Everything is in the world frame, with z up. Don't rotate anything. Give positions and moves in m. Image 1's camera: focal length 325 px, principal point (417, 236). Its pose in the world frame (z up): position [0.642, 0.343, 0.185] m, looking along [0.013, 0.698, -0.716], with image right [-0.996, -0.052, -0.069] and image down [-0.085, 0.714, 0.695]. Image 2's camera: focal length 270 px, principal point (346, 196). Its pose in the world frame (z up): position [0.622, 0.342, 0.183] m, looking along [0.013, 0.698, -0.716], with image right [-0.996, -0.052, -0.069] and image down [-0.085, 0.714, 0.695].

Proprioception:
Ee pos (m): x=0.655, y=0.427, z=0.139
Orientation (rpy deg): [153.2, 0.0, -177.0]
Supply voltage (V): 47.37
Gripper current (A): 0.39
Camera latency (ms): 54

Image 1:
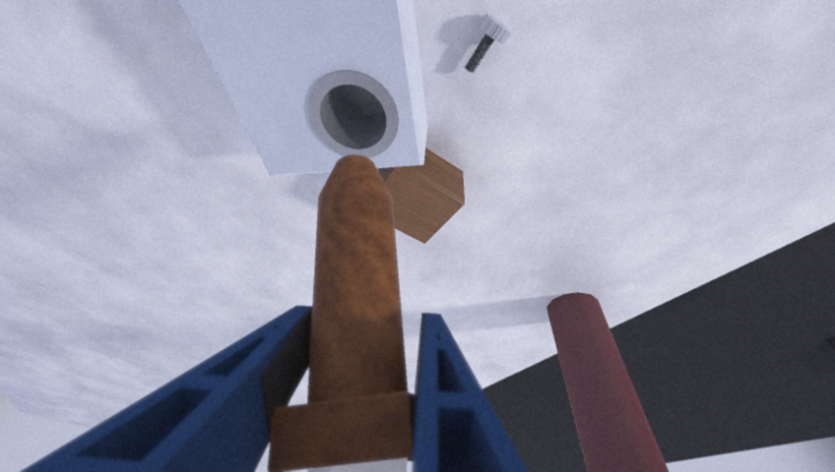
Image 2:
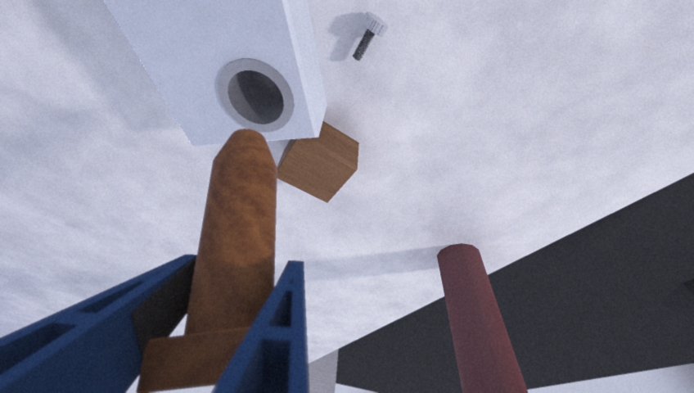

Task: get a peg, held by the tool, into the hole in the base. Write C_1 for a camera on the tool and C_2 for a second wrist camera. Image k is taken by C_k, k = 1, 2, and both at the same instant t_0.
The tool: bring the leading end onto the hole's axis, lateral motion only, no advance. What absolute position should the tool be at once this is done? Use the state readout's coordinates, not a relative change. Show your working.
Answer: Now at x=0.655, y=0.427, z=0.139
Move by x=0.009, y=0.000, z=0.000
x: 0.655 + 0.009 = 0.664
y: 0.427 + 0.000 = 0.427
z: 0.139 + 0.000 = 0.139
=> x=0.664, y=0.427, z=0.139
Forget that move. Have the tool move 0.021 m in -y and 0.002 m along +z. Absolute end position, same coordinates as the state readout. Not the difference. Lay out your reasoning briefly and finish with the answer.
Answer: Now at x=0.655, y=0.427, z=0.139
Move by x=0.000, y=-0.021, z=0.002
x: 0.655 + 0.000 = 0.655
y: 0.427 - 0.021 = 0.406
z: 0.139 + 0.002 = 0.141
=> x=0.655, y=0.406, z=0.141
